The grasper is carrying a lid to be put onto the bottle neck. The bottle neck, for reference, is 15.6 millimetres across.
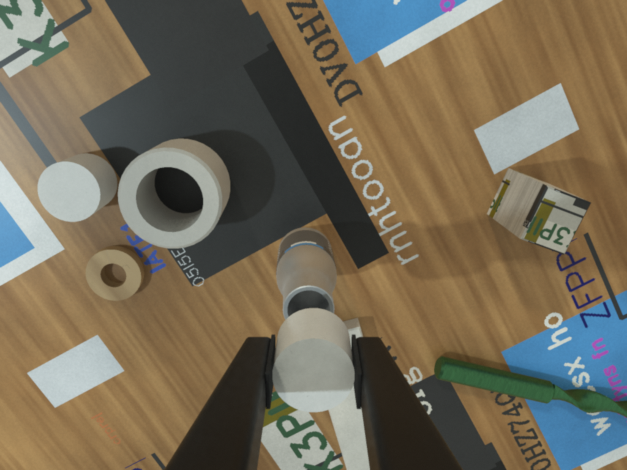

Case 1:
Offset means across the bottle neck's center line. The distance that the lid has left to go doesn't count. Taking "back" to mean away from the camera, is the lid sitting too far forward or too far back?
too far back
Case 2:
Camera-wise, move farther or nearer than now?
Nearer
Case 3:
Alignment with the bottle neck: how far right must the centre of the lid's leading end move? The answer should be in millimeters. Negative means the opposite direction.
-1
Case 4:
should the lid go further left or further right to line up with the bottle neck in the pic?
further left
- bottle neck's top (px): [308, 310]
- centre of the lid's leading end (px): [313, 341]
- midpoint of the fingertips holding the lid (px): [313, 350]
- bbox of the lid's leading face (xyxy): [277, 307, 349, 373]
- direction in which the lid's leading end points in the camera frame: [0.00, -0.27, 0.96]
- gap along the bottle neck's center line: 9 mm
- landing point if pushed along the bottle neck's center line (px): [312, 326]
